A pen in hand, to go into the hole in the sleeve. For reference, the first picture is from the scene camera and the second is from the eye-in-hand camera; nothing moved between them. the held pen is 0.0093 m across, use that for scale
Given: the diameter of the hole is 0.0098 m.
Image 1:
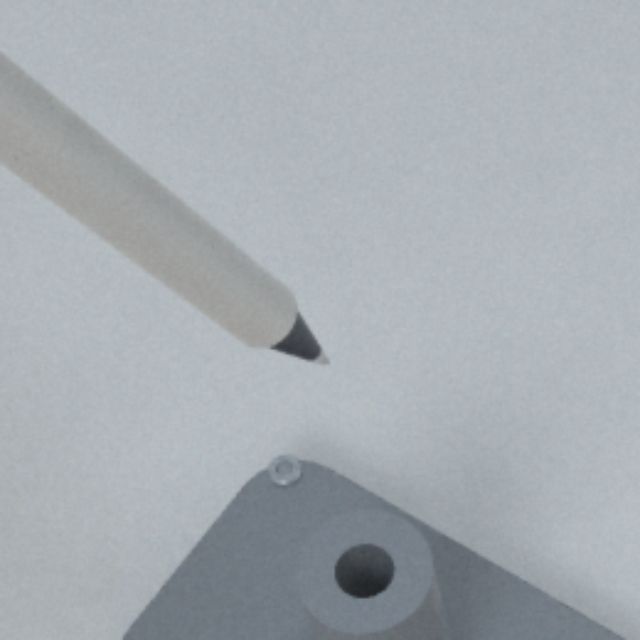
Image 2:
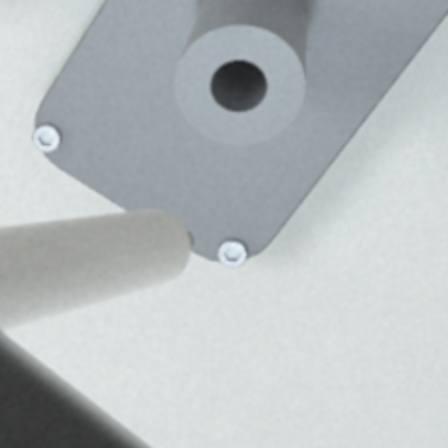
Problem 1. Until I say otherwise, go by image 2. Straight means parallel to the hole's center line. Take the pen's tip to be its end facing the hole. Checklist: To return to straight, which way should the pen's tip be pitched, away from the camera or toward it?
The tip should be pitched 15° toward the camera.
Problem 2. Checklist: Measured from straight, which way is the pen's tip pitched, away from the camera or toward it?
The tip is pitched 15° away from the camera.
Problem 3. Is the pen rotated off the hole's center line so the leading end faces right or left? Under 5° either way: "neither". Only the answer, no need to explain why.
right
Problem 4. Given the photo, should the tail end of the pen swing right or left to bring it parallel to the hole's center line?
right
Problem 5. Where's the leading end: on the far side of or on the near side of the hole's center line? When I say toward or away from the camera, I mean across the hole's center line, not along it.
far side
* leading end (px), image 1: (326, 362)
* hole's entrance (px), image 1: (364, 571)
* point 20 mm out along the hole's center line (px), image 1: (349, 513)
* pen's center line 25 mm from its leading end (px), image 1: (241, 296)
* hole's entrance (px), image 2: (238, 86)
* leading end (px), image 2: (192, 238)
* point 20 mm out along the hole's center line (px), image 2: (232, 117)
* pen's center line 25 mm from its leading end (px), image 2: (136, 250)
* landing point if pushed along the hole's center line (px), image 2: (224, 103)
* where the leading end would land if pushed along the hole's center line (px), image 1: (383, 583)
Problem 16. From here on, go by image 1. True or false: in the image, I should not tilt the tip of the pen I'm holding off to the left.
False
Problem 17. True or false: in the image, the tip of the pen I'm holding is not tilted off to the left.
True
